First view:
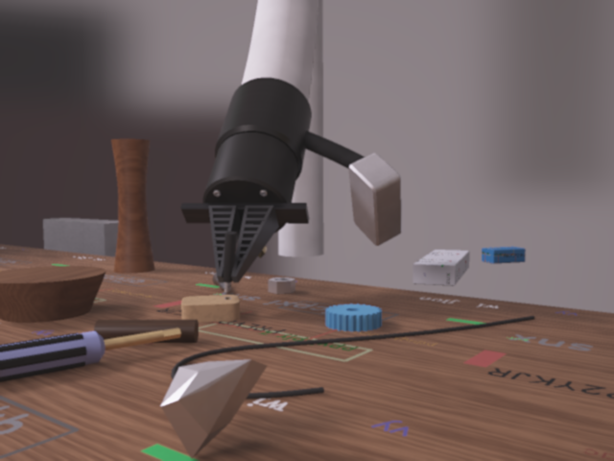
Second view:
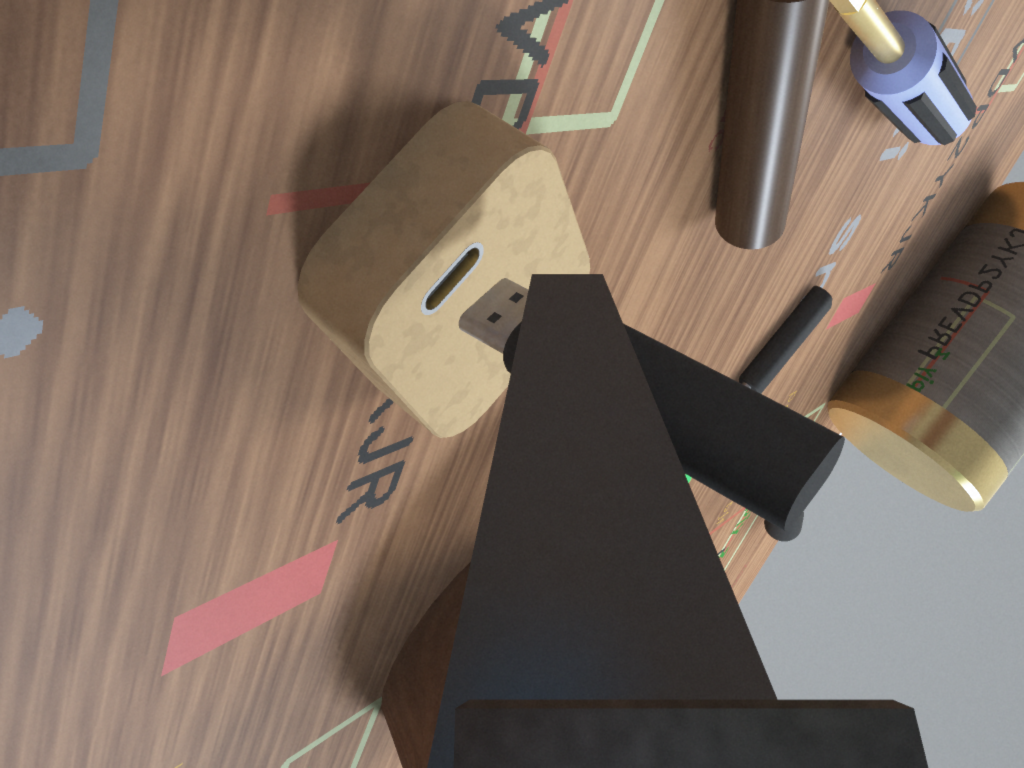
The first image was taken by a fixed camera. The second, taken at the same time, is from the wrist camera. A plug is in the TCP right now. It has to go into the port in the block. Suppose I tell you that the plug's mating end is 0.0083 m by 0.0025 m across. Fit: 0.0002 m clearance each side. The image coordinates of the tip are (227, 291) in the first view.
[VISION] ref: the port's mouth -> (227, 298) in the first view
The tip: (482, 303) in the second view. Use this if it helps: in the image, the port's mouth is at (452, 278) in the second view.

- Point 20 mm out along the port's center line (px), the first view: (227, 268)
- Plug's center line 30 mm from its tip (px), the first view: (230, 246)
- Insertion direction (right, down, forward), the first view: [0.01, 1.00, 0.08]
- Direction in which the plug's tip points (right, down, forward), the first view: [-0.08, 0.98, 0.16]
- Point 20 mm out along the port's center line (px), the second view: (590, 379)
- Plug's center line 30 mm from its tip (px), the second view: (724, 434)
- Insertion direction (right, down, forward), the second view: [-0.72, -0.55, 0.42]
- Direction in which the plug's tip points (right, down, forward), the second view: [-0.77, -0.44, 0.46]
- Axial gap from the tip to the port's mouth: 5 mm
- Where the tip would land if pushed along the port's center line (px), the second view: (450, 280)
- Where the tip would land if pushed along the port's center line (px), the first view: (227, 298)
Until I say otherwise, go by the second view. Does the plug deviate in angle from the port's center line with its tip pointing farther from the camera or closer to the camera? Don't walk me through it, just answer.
Farther
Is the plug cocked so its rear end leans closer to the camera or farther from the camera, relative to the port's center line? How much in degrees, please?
Closer, 3°
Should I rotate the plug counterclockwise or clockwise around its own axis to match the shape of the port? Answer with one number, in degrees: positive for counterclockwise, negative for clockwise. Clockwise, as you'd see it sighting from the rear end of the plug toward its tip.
+20
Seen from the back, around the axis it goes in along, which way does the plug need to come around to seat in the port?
Counterclockwise
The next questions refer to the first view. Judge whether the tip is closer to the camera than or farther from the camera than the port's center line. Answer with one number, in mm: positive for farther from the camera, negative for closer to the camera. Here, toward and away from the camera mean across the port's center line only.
0
